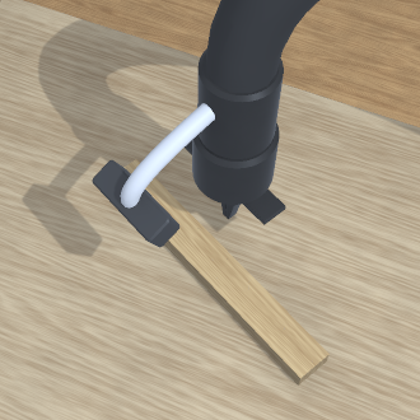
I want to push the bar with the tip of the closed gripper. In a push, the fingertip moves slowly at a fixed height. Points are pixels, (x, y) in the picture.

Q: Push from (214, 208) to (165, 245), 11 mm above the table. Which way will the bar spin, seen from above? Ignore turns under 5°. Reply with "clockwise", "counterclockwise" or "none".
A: counterclockwise
